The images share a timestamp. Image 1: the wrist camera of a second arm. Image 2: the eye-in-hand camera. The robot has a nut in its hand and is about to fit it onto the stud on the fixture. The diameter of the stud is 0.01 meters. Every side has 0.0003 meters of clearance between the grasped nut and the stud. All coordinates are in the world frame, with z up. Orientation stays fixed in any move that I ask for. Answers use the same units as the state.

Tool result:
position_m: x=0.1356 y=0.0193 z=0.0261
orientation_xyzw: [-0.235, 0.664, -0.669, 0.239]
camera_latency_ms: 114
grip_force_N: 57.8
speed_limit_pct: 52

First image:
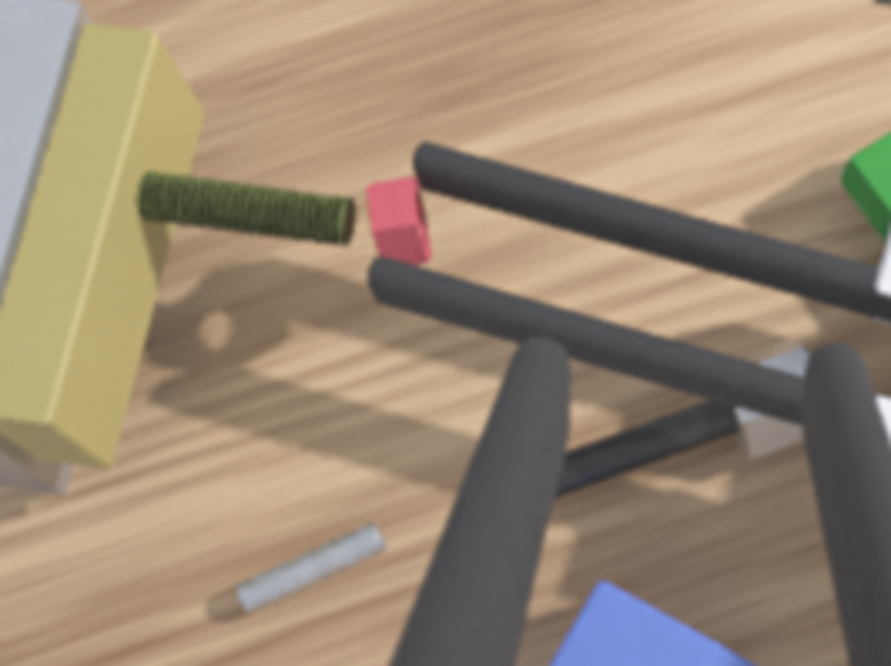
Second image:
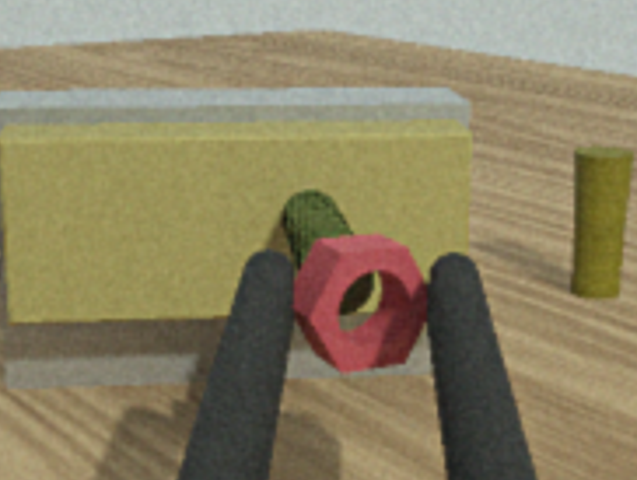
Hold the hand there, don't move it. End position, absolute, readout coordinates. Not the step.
x=0.1356 y=0.0193 z=0.0261
